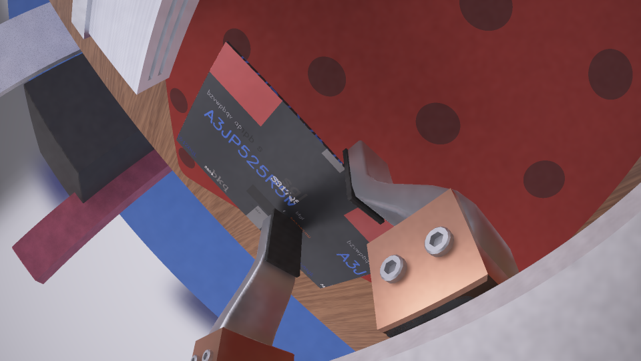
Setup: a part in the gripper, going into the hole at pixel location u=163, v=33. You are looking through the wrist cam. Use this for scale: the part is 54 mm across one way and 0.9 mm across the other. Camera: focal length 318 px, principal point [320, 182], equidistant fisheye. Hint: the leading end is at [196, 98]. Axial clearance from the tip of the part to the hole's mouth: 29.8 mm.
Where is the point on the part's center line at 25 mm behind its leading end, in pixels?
[244, 150]
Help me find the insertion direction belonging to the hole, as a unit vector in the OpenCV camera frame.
[-0.68, -0.72, -0.14]
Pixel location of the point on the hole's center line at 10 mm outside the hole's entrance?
[178, 49]
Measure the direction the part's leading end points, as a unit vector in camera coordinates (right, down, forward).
[-0.68, -0.72, -0.14]
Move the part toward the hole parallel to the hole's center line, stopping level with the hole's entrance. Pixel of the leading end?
[147, 43]
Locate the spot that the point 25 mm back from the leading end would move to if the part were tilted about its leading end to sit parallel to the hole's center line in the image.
[244, 150]
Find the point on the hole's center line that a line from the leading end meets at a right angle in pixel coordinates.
[212, 86]
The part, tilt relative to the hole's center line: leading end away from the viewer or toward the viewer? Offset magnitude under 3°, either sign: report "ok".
ok
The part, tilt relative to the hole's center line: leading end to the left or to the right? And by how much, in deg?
0°
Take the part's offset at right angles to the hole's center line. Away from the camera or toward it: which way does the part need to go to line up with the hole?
away
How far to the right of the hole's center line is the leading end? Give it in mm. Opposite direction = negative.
-6.8
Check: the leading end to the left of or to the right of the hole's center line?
Left
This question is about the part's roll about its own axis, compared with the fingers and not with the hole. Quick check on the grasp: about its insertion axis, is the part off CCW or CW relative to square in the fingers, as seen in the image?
CCW
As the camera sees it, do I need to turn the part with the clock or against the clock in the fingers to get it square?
with
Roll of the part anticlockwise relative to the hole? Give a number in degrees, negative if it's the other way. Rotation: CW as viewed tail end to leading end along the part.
-2
